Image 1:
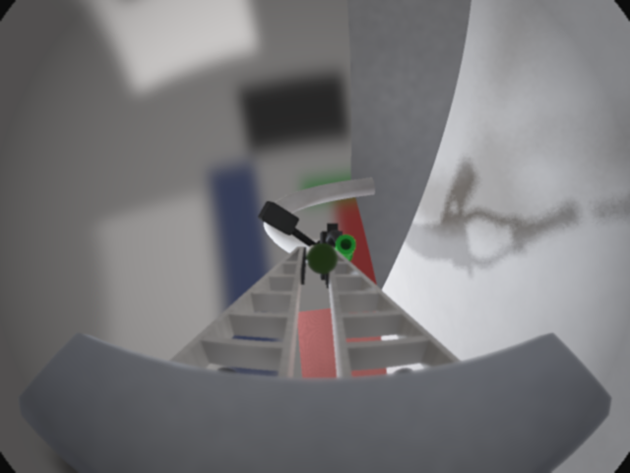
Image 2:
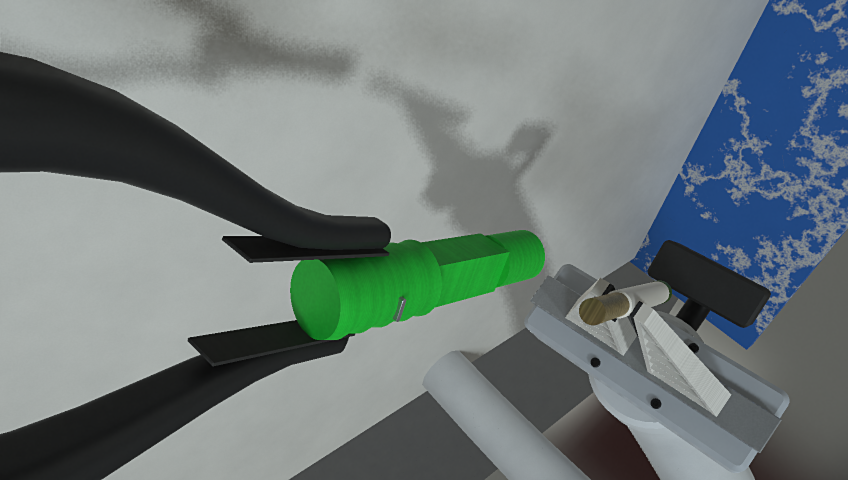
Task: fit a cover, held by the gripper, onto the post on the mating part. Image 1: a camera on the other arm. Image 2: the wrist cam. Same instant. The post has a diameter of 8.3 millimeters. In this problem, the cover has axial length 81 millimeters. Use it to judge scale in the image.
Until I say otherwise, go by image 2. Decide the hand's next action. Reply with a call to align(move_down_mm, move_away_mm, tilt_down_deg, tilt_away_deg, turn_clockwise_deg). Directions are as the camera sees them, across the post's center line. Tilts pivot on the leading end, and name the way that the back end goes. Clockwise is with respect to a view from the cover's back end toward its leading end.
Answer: align(20.4, -16.5, -5, -12, 0)
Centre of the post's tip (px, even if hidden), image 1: (312,252)
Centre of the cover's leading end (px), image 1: (345,244)
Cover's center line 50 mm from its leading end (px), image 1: (342,254)
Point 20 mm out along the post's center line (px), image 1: (312,251)
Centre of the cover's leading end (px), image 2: (524,254)
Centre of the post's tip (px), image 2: (592,311)
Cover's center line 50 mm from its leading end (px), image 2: (412,278)
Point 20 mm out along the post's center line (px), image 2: (569,318)
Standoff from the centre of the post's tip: 6.4 mm
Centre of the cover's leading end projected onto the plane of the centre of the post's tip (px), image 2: (532,254)
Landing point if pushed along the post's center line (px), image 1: (347,244)
